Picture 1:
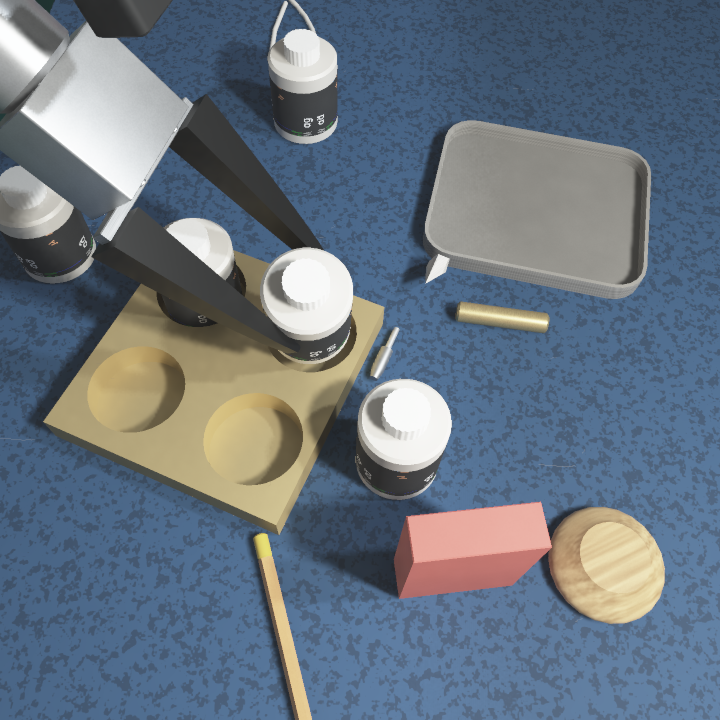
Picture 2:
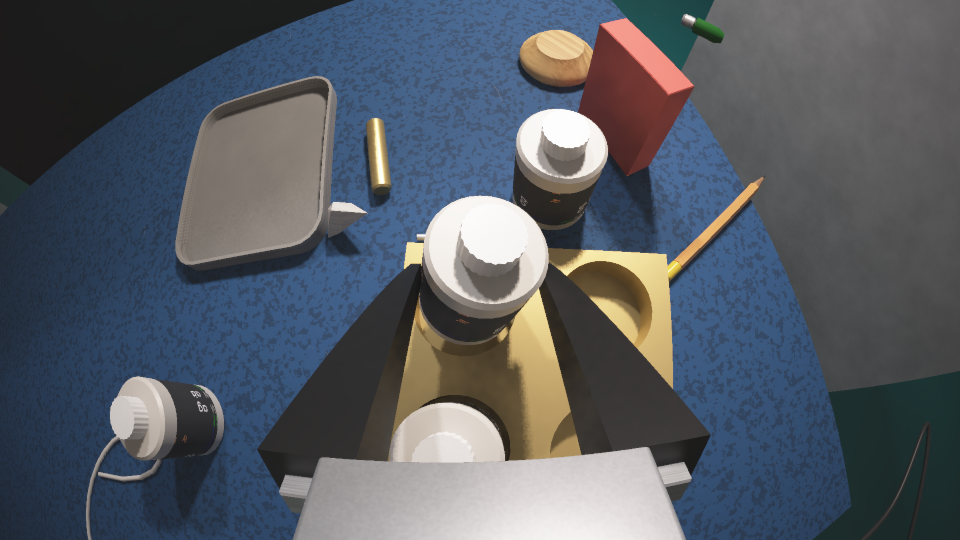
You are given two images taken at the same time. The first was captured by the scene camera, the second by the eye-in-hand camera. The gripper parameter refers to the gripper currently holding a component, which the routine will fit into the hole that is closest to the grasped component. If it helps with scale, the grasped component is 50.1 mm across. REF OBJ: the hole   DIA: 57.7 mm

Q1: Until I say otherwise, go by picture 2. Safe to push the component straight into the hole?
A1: No. Swing the component's rear end 12 degrees left and 5 degrees toward the bottom of the picture, pivoting on its leading end. Then guide it straight in.
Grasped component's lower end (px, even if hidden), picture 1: (309, 326)
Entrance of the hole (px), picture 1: (311, 331)
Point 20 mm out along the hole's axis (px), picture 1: (310, 315)
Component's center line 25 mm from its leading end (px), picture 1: (308, 312)
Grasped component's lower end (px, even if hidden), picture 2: (466, 299)
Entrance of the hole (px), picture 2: (464, 304)
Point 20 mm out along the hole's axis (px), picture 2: (461, 295)
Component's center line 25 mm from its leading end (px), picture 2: (473, 282)
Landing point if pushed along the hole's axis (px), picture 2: (467, 303)
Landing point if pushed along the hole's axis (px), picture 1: (310, 334)
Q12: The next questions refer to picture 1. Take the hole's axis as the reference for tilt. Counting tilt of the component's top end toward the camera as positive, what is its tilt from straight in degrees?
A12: 13°
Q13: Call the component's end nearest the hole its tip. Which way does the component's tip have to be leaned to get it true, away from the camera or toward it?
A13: Toward
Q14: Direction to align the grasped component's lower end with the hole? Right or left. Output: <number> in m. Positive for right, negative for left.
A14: +0.0006
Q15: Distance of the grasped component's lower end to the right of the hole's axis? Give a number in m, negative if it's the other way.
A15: -0.0006
